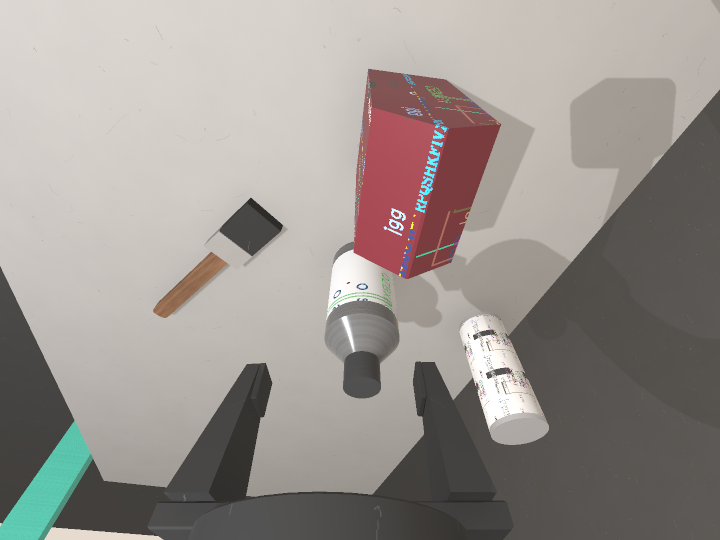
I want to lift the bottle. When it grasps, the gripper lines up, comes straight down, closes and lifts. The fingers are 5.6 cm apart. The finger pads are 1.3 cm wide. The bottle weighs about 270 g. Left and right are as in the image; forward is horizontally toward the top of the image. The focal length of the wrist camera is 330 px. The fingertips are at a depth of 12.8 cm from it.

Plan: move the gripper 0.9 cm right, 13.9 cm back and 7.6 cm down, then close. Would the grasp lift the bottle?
No

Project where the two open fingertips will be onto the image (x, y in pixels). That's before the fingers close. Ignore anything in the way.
(329, 393) and (396, 393)

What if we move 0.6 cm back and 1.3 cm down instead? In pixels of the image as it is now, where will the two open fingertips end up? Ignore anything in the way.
(278, 356) and (408, 355)

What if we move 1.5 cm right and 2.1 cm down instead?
(314, 330) and (442, 329)

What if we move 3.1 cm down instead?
(284, 315) and (405, 314)

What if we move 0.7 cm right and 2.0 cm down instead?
(294, 332) and (423, 331)

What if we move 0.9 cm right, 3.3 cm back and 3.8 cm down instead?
(311, 349) and (415, 348)

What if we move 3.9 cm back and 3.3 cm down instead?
(295, 363) and (399, 362)

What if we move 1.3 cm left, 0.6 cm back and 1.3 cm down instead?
(247, 354) and (377, 353)

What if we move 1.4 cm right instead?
(305, 372) and (449, 371)
